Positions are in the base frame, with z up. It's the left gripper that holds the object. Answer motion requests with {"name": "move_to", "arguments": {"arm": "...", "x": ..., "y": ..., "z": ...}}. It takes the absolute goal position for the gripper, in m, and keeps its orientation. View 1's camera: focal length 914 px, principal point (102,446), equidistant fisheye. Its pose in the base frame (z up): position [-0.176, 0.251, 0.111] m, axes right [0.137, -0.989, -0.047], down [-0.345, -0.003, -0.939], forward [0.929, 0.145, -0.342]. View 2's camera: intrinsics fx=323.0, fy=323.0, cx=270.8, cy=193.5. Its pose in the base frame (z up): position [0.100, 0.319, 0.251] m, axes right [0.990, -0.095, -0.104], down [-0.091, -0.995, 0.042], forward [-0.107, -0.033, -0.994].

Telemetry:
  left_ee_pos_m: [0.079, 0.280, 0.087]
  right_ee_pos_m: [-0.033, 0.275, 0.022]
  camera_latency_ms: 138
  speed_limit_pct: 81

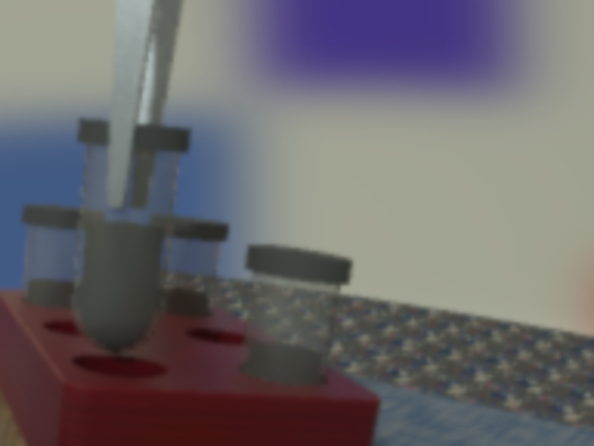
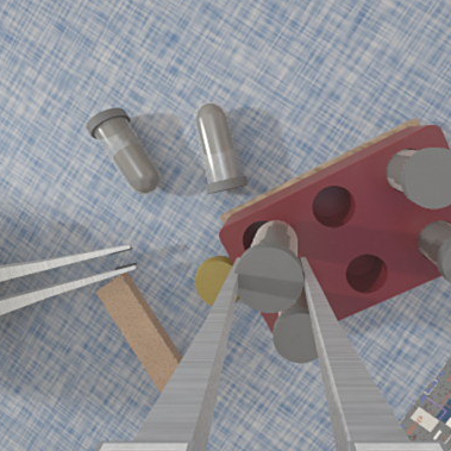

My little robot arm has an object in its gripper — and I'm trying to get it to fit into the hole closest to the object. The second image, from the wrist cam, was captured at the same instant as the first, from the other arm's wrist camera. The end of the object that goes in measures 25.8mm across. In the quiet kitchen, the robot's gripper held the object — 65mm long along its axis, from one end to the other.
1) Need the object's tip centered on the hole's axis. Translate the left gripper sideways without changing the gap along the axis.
{"name": "move_to", "arguments": {"arm": "left", "x": 0.069, "y": 0.277, "z": 0.087}}

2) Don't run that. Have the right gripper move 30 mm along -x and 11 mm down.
{"name": "move_to", "arguments": {"arm": "right", "x": -0.063, "y": 0.275, "z": 0.011}}
